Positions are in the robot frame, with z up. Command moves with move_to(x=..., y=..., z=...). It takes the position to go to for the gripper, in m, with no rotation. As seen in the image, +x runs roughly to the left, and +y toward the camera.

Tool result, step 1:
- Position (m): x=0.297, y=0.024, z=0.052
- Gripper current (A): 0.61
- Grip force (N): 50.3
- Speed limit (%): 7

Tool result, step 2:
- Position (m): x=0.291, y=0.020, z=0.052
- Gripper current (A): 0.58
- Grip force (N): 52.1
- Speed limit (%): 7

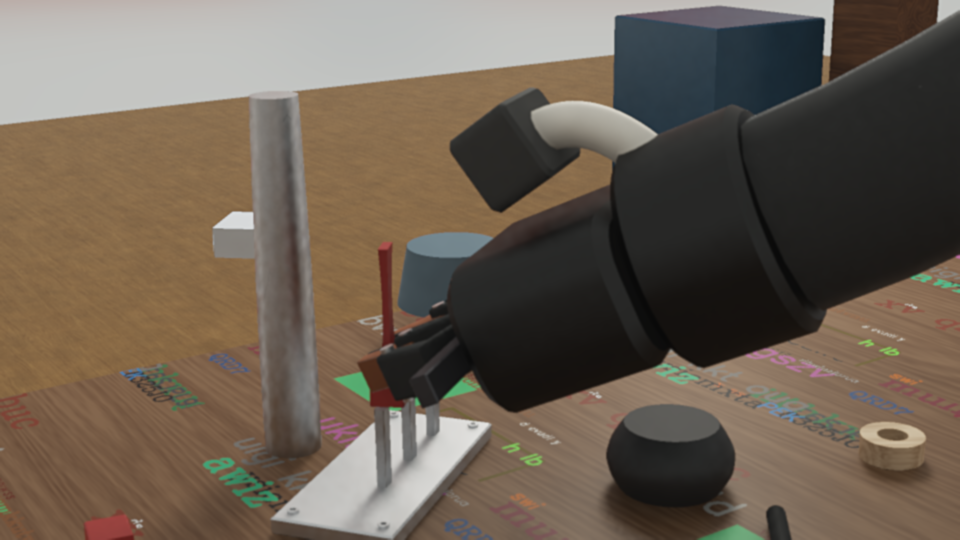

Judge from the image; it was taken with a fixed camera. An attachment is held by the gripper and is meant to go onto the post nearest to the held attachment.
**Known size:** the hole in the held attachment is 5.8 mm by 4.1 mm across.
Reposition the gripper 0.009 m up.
move_to(x=0.291, y=0.020, z=0.061)
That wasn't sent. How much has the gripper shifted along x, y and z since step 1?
x=-0.006, y=-0.004, z=0.000
